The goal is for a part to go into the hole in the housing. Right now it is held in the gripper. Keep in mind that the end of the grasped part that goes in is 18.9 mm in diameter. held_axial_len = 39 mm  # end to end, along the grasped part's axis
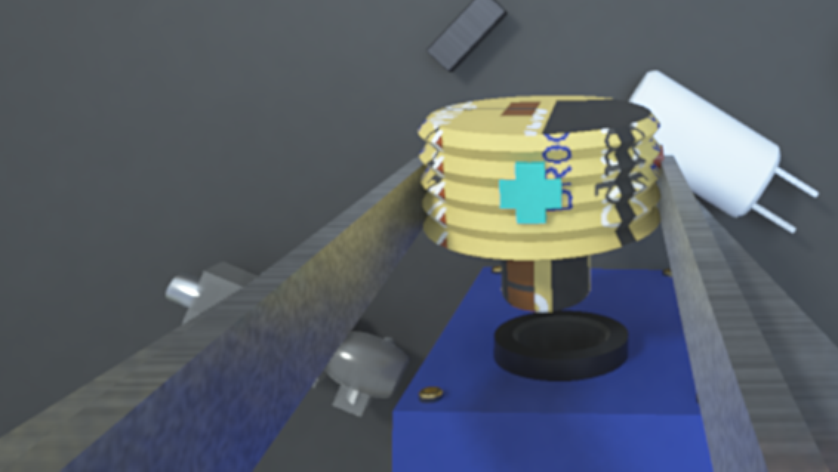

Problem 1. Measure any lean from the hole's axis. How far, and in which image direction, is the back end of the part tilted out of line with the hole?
2° to the left
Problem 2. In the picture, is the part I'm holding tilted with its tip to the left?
No
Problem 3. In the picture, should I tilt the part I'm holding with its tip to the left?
Yes
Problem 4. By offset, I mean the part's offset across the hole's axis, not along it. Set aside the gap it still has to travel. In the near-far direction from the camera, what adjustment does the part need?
Move it farther from the camera.
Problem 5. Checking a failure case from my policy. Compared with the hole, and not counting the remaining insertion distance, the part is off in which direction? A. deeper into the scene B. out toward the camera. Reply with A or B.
B
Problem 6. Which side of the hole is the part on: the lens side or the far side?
the lens side
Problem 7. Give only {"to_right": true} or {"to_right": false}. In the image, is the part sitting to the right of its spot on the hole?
{"to_right": false}
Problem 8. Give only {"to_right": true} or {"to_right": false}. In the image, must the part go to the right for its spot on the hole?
{"to_right": true}
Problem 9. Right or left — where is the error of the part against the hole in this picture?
Left
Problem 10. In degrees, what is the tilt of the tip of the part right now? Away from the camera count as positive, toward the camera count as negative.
+7°
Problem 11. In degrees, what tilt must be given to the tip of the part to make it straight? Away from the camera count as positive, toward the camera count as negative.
-7°
